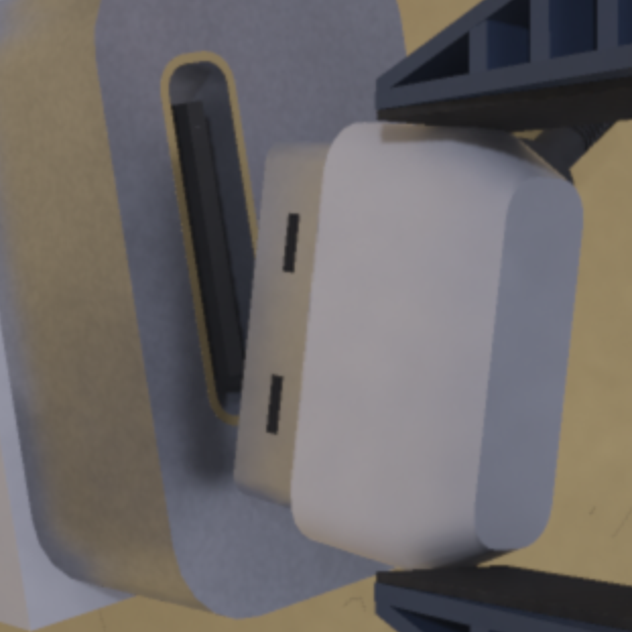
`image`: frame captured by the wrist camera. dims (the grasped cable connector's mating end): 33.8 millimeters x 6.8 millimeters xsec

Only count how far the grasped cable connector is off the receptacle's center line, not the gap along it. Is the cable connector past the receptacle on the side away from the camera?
Yes
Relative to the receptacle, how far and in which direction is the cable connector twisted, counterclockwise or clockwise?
It's twisted 12° clockwise.
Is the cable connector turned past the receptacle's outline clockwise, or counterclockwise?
clockwise
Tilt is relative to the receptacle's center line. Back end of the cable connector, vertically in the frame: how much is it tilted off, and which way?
7°, down
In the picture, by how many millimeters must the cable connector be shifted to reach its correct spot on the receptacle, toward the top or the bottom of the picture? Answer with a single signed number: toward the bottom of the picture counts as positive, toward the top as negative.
-7.8 mm
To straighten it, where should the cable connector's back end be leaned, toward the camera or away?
It should be leaned toward the camera.
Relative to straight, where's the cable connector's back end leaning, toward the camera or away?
It's leaning away from the camera.
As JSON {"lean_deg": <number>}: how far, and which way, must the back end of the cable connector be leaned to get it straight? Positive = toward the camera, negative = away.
{"lean_deg": 2}
